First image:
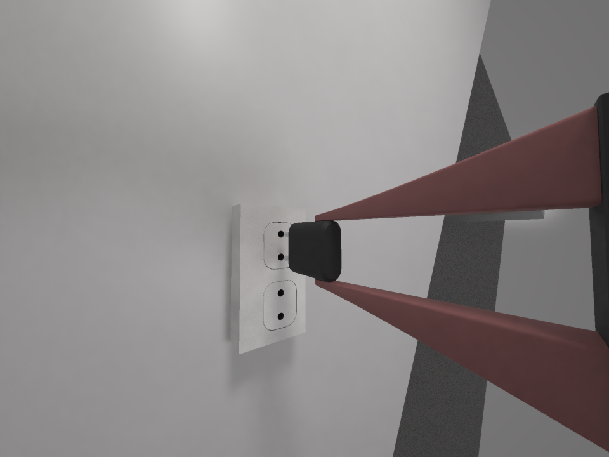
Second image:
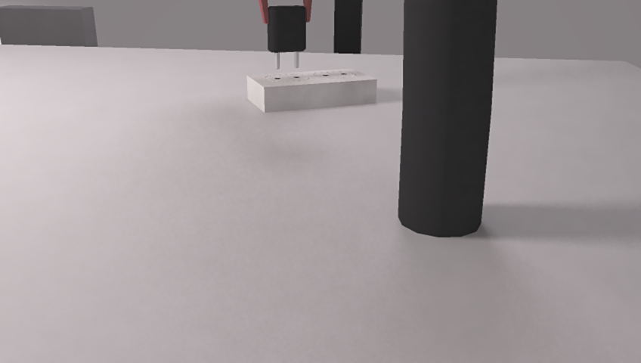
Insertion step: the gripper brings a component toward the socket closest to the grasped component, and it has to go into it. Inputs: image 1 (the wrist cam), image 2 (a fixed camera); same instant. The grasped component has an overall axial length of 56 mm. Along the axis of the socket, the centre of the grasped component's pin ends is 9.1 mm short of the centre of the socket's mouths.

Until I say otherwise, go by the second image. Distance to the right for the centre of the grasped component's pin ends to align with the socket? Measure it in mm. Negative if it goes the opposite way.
0
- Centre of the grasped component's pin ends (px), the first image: (286, 246)
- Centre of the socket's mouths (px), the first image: (281, 245)
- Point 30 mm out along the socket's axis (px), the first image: (300, 247)
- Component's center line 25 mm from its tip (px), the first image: (303, 247)
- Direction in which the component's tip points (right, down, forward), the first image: [-0.57, 0.03, 0.82]
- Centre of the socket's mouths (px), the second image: (287, 77)
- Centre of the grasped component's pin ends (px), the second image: (287, 68)
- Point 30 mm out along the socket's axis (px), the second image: (286, 45)
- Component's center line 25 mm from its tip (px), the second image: (286, 41)
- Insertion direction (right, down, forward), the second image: [-0.01, 0.94, 0.35]
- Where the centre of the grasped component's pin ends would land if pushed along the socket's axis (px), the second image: (287, 77)
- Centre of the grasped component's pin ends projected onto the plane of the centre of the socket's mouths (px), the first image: (280, 245)
